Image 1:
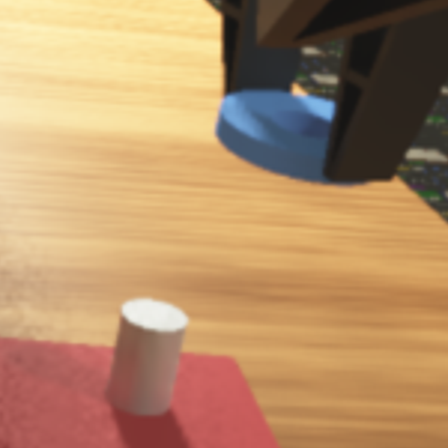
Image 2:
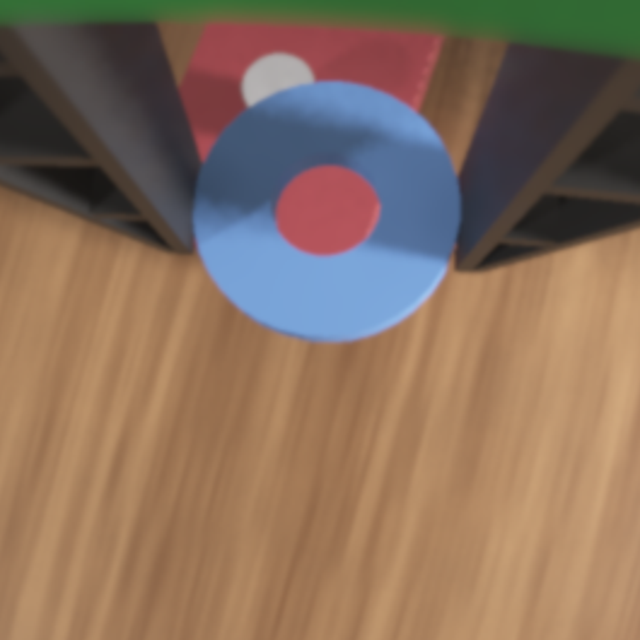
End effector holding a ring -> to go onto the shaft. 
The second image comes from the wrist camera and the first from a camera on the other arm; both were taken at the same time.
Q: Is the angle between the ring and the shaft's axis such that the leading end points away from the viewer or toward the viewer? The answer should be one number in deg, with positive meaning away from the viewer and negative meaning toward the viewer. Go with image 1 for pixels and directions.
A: 2
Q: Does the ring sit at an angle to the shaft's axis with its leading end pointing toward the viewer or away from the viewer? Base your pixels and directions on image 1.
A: away
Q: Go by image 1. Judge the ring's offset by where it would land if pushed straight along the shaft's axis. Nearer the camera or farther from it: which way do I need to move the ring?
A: Nearer the camera.
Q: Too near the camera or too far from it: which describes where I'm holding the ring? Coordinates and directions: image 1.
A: Too far from it.
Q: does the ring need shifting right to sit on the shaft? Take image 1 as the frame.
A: no
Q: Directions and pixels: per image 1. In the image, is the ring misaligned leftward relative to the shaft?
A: No
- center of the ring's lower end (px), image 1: (300, 149)
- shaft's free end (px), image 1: (154, 314)
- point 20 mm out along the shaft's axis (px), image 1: (172, 224)
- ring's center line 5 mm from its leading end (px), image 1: (306, 127)
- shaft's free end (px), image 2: (278, 85)
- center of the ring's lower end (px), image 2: (328, 215)
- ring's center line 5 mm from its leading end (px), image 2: (325, 204)
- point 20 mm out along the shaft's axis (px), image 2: (269, 36)
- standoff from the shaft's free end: 31.4 mm
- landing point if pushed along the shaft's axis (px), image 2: (332, 265)
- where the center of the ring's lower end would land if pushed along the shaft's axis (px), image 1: (269, 283)
